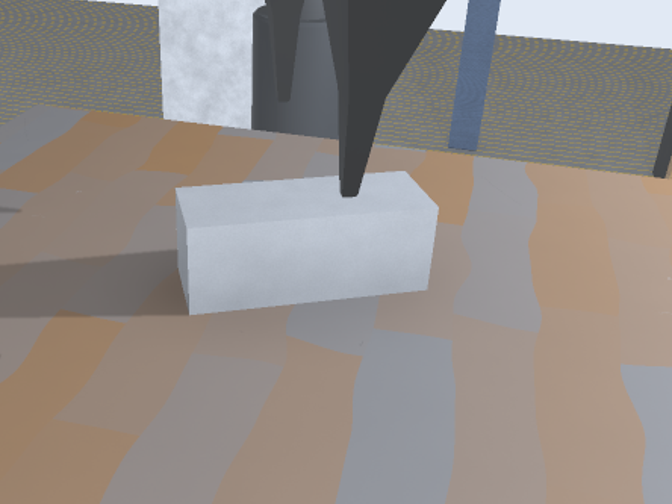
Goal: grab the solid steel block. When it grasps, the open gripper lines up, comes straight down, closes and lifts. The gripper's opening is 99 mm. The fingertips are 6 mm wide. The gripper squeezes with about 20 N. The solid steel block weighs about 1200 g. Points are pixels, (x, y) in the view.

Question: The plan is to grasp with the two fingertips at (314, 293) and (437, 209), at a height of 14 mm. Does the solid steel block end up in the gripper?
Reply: No
